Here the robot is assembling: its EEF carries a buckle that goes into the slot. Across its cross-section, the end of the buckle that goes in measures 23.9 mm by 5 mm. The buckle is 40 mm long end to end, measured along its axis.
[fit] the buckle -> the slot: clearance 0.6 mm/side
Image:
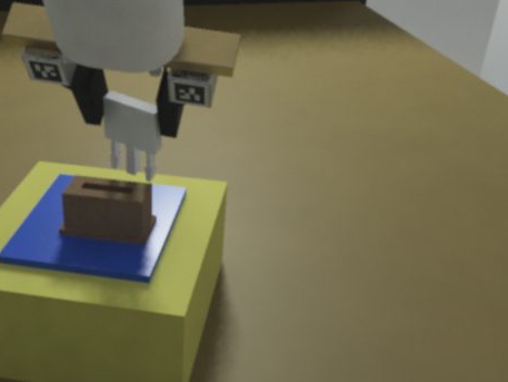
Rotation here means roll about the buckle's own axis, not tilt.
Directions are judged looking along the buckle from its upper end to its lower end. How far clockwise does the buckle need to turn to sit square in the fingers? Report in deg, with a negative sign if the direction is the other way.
-15
